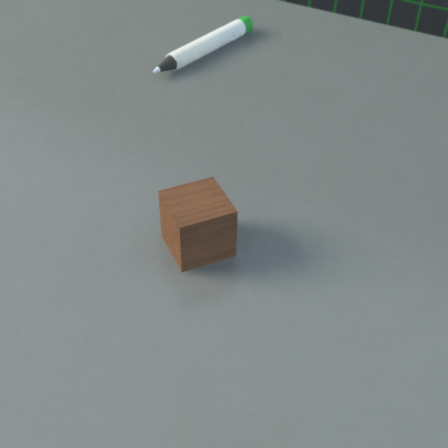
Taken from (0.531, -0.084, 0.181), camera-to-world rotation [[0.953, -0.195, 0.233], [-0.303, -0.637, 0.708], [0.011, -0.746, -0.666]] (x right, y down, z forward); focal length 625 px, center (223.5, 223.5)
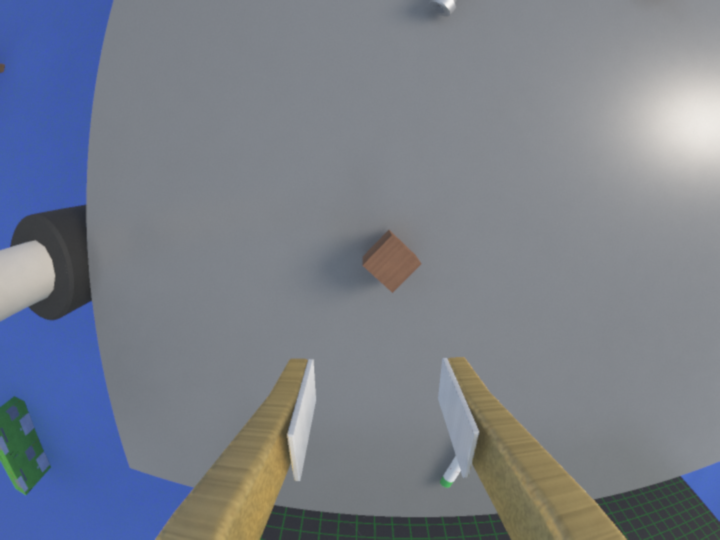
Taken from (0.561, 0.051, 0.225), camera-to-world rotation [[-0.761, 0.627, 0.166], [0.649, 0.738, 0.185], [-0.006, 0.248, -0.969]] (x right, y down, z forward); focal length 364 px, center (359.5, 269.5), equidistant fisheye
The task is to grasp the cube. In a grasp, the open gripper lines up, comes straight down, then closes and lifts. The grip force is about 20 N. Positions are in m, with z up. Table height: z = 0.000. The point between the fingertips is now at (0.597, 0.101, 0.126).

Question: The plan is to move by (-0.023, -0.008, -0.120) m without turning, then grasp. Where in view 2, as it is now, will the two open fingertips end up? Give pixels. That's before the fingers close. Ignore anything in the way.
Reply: (358, 245) and (423, 245)

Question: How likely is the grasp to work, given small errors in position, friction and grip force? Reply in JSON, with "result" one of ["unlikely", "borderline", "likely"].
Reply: {"result": "borderline"}
